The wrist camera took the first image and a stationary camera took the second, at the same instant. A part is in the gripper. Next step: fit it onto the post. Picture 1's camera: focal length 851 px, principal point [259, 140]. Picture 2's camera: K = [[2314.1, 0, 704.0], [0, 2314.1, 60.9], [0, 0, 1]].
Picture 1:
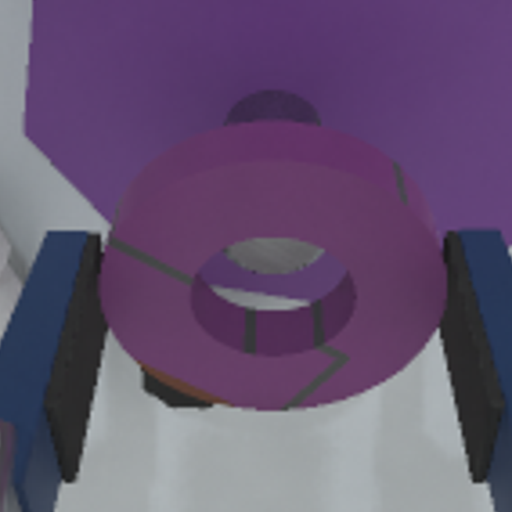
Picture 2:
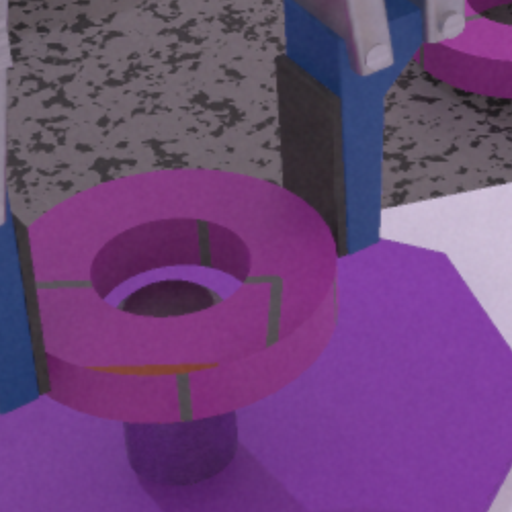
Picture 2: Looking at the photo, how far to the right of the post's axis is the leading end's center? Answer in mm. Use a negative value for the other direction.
+1
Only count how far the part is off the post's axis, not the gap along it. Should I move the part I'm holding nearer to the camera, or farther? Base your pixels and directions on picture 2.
I should move it farther.
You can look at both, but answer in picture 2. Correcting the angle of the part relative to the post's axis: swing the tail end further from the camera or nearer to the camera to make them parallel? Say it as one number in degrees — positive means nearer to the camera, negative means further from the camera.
0
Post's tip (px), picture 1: [273, 240]
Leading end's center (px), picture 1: [272, 255]
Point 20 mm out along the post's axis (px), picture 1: [274, 333]
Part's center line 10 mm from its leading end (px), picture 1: [272, 299]
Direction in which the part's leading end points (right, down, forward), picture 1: [0.01, -0.57, 0.82]
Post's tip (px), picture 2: [168, 308]
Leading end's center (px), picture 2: [175, 313]
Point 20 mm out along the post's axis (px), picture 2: [158, 212]
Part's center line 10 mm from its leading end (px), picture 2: [171, 266]
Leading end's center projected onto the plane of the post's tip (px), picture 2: [176, 316]
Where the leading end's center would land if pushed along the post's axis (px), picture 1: [272, 252]
